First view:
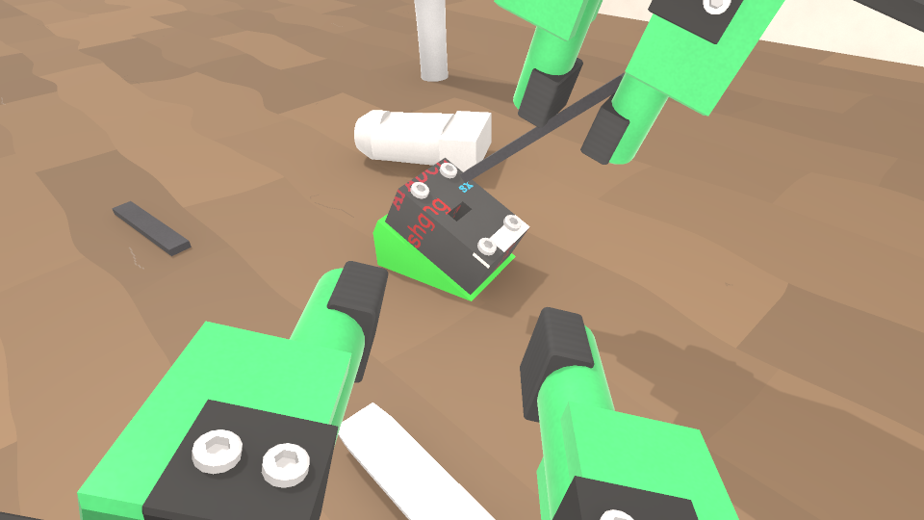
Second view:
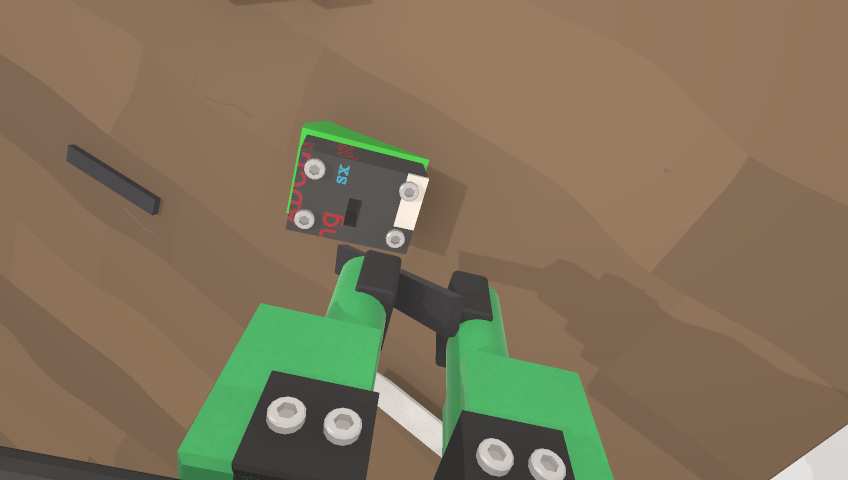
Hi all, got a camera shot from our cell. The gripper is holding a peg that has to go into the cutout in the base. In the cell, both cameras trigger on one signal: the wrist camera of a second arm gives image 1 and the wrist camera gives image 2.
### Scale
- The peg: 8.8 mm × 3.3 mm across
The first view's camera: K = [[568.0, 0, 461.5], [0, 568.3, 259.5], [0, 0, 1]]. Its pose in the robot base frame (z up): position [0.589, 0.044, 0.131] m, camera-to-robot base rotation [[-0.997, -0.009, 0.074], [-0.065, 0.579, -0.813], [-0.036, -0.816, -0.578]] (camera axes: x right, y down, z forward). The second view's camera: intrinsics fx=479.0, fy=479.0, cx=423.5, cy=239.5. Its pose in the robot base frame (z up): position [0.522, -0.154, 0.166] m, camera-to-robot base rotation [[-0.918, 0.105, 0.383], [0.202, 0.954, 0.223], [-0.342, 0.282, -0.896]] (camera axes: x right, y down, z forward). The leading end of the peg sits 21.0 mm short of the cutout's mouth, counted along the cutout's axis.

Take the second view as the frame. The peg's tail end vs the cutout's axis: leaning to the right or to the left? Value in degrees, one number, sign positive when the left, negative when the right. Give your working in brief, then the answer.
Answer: Tip at (341, 258)
50 mm back along its center line: (437, 308)
If it were straight, that would be at (331, 369)
The difference has a component of 102.2 px to the right
At about 4.67 px/mm, that's 102.2 / 4.67 = 21.9 mm
Its tail end leans asin(21.9 / 50) = 26° that way, so its tip points to the left
Answer: -26
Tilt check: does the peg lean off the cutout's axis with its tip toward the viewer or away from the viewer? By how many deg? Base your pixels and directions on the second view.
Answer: 15° away
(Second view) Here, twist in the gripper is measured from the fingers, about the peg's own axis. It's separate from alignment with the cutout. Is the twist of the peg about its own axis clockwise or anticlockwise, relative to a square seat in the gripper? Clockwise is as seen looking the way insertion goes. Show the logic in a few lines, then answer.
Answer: Across its tip, its midline runs from (339, 272) to (342, 244)
Square in the fingers, that would run from (337, 272) to (344, 244)
So it's rolled about 7° anticlockwise
Answer: Anticlockwise
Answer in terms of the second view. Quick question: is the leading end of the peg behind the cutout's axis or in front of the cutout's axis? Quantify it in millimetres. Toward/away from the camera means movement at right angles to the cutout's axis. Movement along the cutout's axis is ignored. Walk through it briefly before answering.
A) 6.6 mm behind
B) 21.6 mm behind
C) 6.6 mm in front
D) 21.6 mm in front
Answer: The second view: tip at (341, 258), cutout at (352, 212)
The first view: tip at (467, 175), cutout at (459, 211)
Let g be the gap along the axis, d the offset away from the second view's camera, and s the offset to the right in the second view
s ≈ -2.6 mm
In the second view it looks 14.0 mm out along the axis: 0.38 g + 0.93 d + 0.02 s = 14.0
In the first view it looks 11.1 mm out along the axis: 0.74 g - 0.67 d - 0.08 s = 11.1
Solving: g = 20.7 mm, d = 6.6 mm
Answer: A
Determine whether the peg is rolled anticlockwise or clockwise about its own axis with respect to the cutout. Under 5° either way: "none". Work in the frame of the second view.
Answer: none
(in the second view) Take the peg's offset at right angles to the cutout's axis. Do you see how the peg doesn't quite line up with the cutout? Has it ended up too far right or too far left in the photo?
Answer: It's ended up too far left.
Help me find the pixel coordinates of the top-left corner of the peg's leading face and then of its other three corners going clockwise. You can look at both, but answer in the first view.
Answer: (459, 174), (468, 168), (474, 176), (465, 183)
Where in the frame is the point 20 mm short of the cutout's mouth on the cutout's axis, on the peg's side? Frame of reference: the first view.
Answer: (481, 172)
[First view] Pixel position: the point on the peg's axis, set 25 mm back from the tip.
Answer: (531, 136)
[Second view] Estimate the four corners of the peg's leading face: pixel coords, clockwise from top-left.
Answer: (337, 244), (347, 244), (344, 272), (334, 272)
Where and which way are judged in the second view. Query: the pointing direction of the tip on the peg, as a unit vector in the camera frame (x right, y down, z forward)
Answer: [-0.56, -0.19, 0.81]
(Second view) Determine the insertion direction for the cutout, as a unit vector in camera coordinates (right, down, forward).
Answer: [-0.11, -0.43, 0.90]
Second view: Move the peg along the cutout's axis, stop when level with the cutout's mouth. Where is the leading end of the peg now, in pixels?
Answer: (343, 230)
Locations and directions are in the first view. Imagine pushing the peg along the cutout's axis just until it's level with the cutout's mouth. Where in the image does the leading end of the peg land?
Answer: (445, 217)
